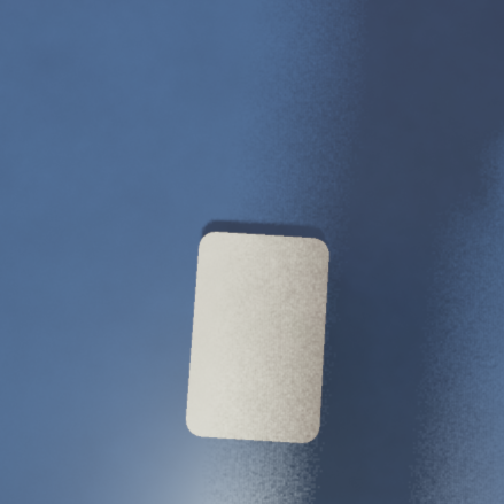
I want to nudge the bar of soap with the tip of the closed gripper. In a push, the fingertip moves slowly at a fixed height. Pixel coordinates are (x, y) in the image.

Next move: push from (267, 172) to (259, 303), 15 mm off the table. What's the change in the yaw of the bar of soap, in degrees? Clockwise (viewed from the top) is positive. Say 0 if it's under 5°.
0
